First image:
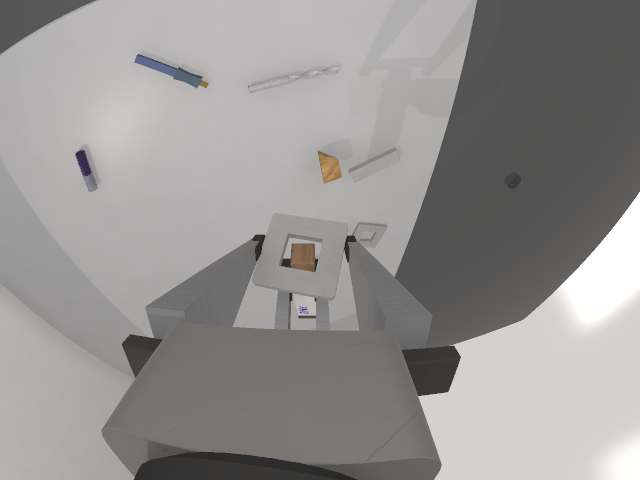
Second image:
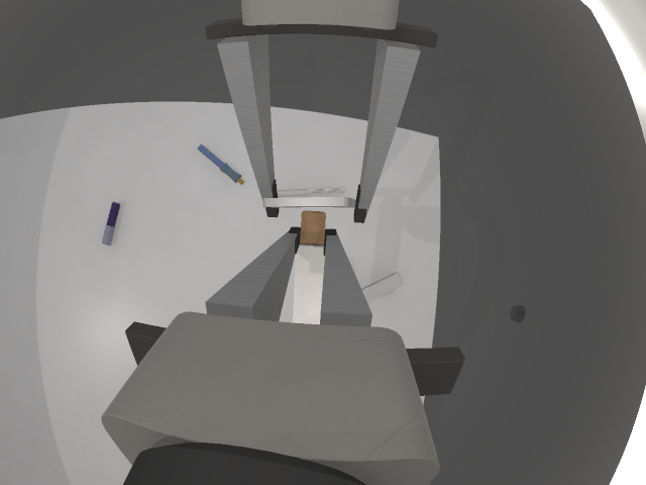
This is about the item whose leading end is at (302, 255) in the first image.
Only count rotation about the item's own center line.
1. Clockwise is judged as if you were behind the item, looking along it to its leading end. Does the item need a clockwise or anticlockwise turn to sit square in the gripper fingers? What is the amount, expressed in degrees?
11.2° anticlockwise
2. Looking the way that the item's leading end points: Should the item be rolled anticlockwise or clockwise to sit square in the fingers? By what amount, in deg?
11.2° anticlockwise
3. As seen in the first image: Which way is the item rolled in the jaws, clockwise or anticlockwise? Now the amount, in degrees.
11.2° clockwise
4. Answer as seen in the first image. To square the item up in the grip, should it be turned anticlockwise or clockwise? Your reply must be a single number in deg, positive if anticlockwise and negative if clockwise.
11.2
